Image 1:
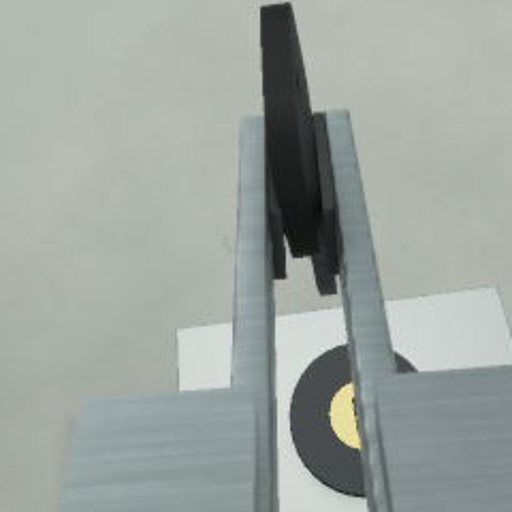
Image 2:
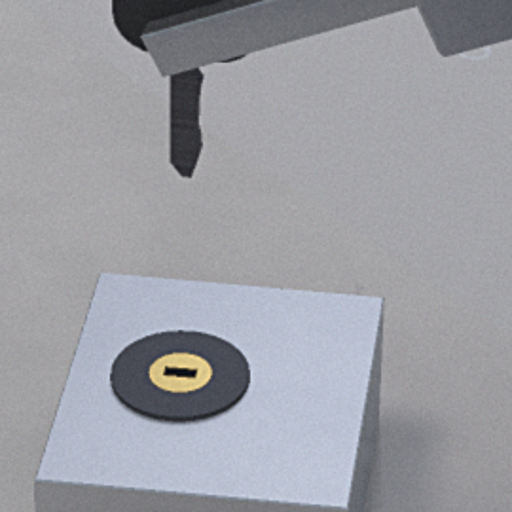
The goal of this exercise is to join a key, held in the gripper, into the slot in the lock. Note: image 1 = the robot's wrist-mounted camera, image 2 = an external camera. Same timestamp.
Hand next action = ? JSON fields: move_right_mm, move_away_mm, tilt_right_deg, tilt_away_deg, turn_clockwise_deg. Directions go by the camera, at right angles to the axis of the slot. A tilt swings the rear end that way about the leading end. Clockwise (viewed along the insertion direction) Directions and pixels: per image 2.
{"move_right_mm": -1.3, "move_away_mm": 6.6, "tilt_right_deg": 0, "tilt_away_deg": 6, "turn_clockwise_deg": -4}
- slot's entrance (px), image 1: (362, 414)
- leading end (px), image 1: (328, 289)
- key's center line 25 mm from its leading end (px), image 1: (308, 199)
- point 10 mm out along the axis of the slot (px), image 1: (363, 390)
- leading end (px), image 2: (187, 173)
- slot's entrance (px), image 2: (180, 372)
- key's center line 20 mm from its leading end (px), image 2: (187, 87)
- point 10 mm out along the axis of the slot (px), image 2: (180, 331)
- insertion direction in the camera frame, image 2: [-0.05, 0.86, 0.51]
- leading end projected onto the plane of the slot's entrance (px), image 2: (187, 393)
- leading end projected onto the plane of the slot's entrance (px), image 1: (330, 432)
